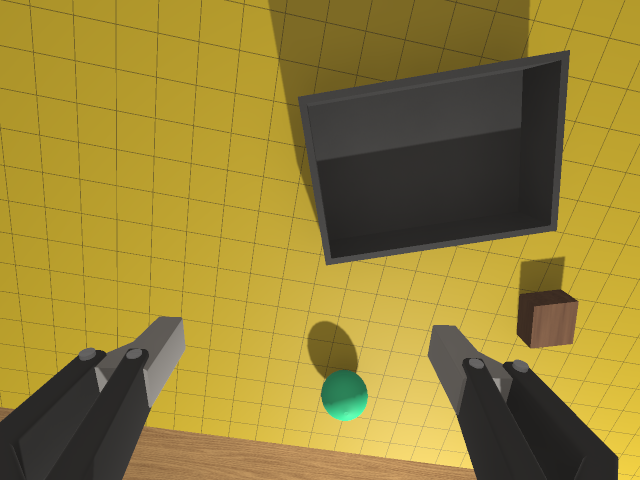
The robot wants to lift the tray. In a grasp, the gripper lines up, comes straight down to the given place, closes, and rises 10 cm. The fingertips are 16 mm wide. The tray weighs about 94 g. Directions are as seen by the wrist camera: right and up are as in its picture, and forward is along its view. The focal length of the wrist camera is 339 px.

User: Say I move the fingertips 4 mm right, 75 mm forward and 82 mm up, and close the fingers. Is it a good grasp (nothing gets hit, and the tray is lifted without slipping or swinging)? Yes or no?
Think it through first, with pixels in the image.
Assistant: Open fingertips: [238, 170] and [398, 177]
Their height above the table: 13 mm
Way in: clear.
The fingers overlap it by 24 mm from their tips.
Width at the pads: 6 mm
Once gripped, the pads press on it head-on.
Weight: about 94 g
Center of mass: [423, 163], 69 mm horizontally from the middle of where it's gripped
The pads can hold that.
Answer: Yes

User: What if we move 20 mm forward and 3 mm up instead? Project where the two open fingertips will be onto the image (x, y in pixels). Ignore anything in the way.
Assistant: [200, 314] and [416, 321]

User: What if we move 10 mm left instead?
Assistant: [159, 333] and [405, 341]

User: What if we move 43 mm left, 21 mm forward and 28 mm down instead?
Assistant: [110, 380] and [325, 386]

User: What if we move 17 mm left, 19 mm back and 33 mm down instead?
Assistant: [113, 443] and [399, 449]
